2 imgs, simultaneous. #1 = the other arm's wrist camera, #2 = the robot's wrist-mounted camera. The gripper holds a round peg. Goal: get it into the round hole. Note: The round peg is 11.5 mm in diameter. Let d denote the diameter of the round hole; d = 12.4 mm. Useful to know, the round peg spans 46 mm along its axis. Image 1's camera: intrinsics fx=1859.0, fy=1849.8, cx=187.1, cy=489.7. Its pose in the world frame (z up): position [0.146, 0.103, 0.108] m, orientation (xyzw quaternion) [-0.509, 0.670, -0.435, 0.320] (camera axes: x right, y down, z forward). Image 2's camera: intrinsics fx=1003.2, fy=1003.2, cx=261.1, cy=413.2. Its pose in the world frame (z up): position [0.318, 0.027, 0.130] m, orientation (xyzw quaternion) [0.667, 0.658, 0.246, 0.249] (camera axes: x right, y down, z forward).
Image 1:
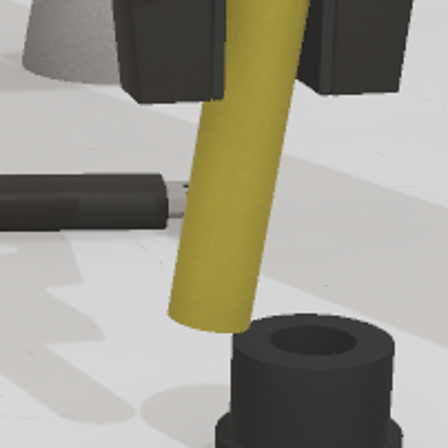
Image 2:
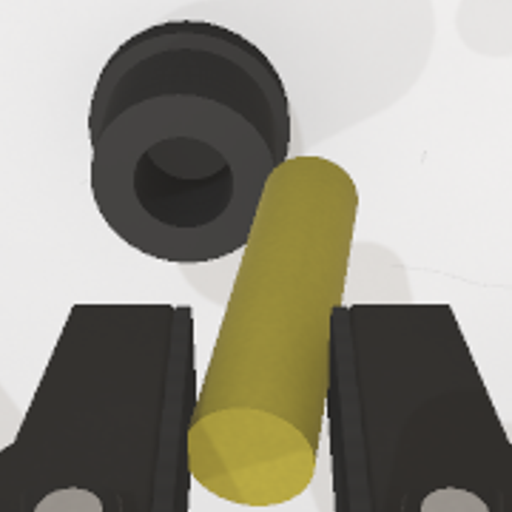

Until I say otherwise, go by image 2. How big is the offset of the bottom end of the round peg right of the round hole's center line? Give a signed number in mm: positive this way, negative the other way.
15.4
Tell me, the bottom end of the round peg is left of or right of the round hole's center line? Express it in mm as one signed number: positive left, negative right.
-15.4
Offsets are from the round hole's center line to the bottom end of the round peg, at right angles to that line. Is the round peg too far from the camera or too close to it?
Too close to the camera, by 0.7 mm.
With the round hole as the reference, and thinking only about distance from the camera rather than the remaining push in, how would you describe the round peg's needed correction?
Further from the camera
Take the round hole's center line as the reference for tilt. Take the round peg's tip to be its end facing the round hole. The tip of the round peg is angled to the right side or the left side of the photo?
It is angled to the right side.
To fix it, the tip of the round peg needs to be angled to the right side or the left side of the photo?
It needs to be angled to the left side.
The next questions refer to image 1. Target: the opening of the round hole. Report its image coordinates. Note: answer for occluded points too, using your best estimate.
(313, 340)
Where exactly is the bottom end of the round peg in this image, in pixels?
(208, 319)
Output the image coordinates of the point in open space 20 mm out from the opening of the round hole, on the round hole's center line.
(319, 202)
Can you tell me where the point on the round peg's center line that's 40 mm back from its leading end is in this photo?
(259, 27)
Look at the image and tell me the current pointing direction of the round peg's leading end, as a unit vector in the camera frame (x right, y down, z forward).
[-0.16, 0.91, 0.38]
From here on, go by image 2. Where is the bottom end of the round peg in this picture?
(310, 200)
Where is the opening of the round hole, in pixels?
(183, 183)
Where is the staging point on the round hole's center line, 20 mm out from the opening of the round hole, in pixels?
(172, 273)
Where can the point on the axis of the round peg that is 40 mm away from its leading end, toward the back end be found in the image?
(258, 416)
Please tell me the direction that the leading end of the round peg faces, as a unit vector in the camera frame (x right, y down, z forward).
[0.15, -0.65, 0.75]
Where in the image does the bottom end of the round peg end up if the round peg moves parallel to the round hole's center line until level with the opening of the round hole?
(308, 182)
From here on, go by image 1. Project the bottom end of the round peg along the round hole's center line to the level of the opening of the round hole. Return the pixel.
(207, 349)
